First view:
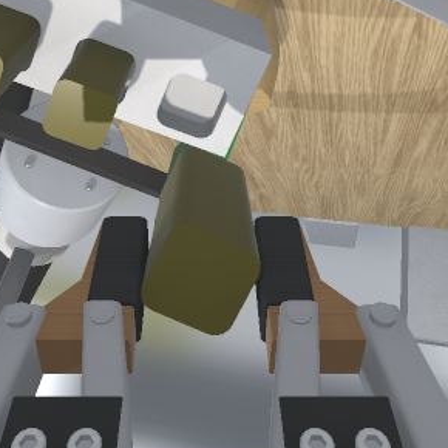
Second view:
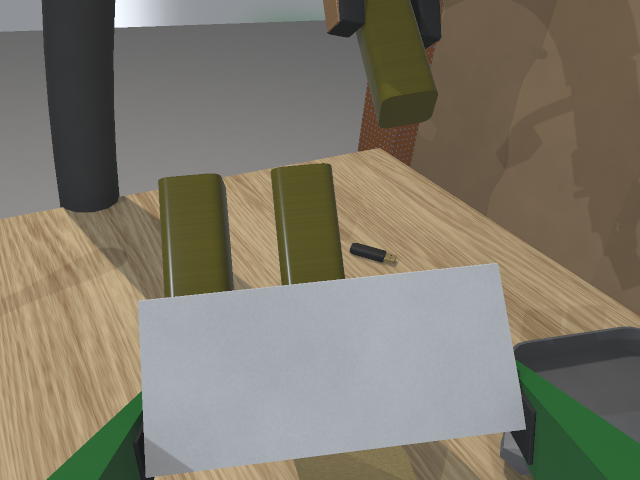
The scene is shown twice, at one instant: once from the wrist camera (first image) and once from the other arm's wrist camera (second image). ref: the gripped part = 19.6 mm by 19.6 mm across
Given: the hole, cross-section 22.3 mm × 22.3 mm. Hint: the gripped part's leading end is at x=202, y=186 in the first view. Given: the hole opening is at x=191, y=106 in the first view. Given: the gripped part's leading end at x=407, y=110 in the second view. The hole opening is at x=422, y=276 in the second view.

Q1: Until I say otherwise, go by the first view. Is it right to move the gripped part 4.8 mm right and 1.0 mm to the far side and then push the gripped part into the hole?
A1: No. That move goes the wrong way. Tilt the gripped part's back end 10° to the far side, pivoting on its leading end. Roll it 3° counterclockwise, as seen from its back end. Move the gripped part 4.8 mm left and 1.0 mm to the far side. Then push it straight in.

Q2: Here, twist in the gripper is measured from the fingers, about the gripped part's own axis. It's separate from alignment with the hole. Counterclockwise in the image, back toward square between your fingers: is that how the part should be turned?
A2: Yes
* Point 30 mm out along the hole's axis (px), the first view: x=188, y=143
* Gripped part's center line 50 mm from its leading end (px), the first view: x=200, y=278
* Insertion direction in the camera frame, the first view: [0.02, -0.37, 0.93]
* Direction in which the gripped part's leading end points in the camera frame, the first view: [0.01, -0.21, 0.98]
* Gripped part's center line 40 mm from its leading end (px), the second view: x=382, y=20
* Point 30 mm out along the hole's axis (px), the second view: x=408, y=186
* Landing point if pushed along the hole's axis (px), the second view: x=432, y=275
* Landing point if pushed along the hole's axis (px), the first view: x=204, y=104
